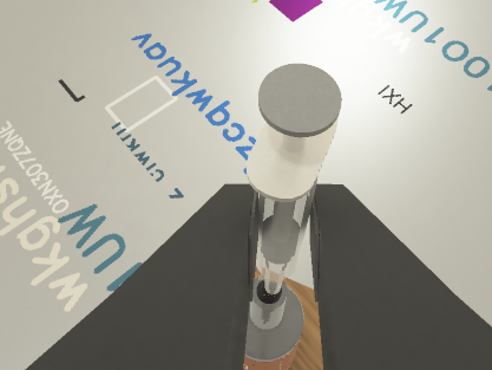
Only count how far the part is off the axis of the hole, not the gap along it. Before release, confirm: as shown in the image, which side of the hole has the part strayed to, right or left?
Right

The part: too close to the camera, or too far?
Too far

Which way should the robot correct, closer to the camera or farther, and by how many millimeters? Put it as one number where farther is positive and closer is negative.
-1.1 mm
